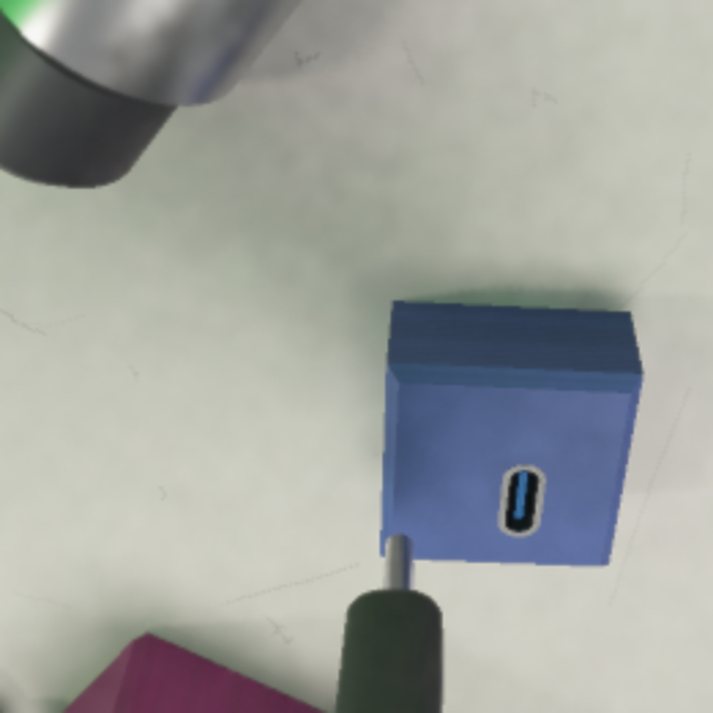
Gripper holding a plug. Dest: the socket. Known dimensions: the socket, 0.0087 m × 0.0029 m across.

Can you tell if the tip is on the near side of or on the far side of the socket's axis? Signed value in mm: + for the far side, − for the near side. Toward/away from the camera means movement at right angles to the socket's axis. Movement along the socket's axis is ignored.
-0.3

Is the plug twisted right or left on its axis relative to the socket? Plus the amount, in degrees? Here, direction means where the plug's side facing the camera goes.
4 degrees left
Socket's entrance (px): (521, 501)
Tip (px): (401, 563)
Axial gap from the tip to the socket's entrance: 7.1 mm
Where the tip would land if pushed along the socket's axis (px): (405, 498)
